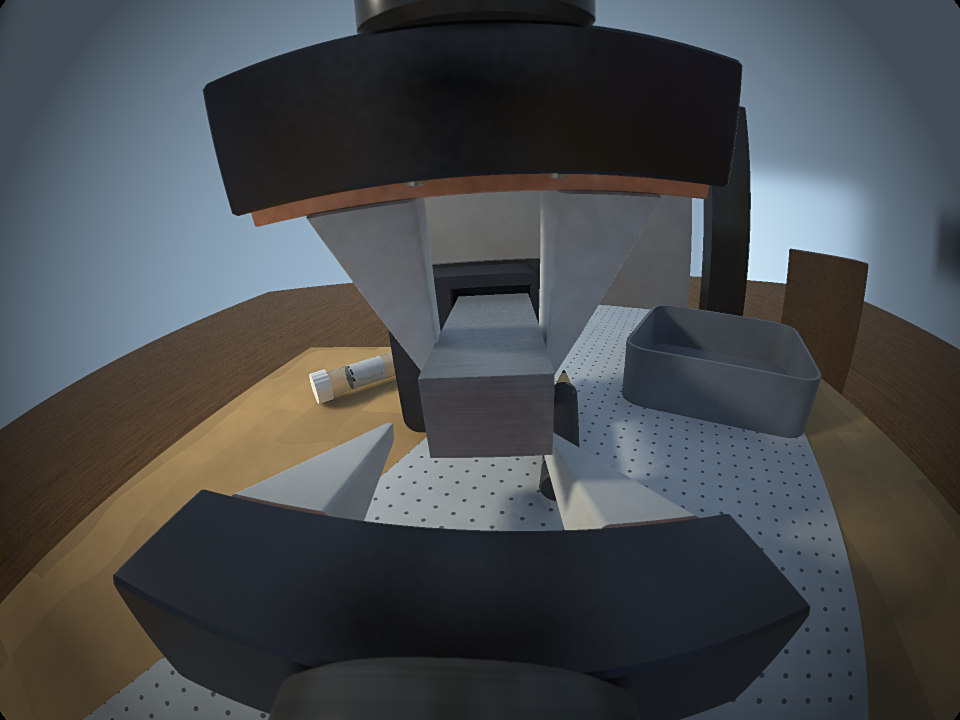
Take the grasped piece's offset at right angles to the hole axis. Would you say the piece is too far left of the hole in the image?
No
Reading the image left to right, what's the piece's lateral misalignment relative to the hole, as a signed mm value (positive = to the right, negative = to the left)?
+1.1 mm
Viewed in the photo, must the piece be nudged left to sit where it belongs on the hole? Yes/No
Yes
